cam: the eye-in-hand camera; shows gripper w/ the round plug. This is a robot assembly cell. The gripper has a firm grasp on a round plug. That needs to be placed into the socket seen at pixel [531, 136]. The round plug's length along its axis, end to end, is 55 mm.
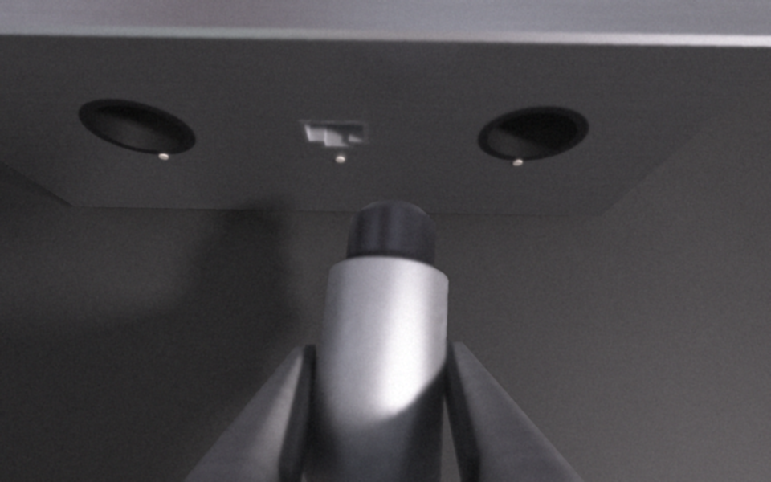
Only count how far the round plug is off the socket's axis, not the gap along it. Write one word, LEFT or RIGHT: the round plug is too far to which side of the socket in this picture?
LEFT
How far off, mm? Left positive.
28.7 mm
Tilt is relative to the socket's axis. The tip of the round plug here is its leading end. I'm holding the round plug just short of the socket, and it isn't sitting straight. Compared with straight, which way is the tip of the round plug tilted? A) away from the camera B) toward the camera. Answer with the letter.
A
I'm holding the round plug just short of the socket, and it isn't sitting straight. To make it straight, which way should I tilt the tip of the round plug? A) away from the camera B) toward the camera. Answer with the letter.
B
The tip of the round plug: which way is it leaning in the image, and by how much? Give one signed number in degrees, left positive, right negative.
-3°
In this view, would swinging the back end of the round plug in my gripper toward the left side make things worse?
Yes
